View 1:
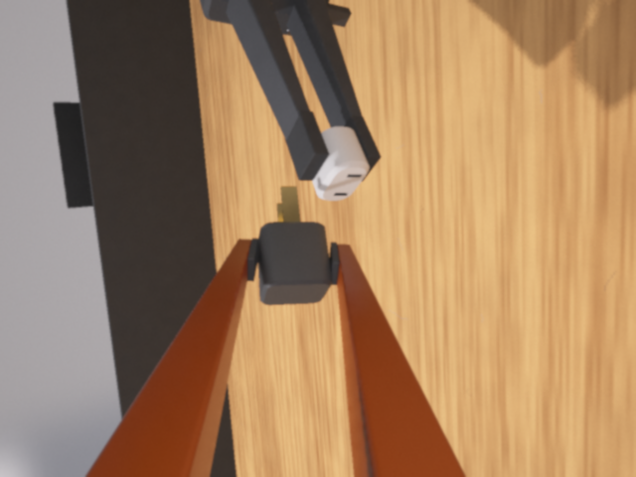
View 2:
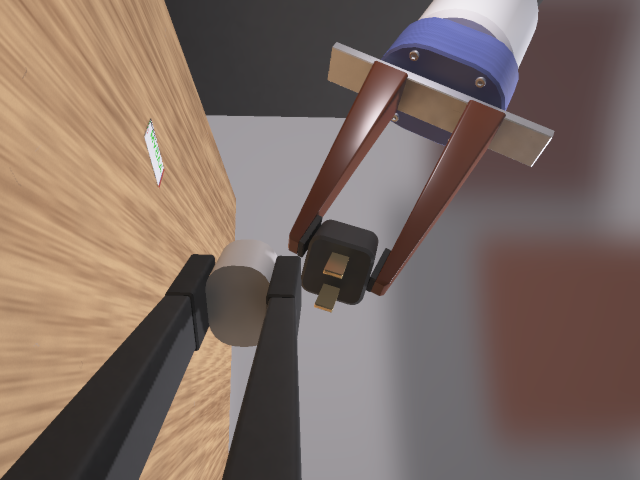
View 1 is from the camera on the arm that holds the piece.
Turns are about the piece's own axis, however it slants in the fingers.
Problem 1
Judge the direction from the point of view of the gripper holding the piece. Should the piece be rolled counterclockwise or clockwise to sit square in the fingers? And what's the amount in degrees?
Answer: counterclockwise, 7°
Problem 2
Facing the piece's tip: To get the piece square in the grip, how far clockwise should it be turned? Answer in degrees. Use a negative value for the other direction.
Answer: 7
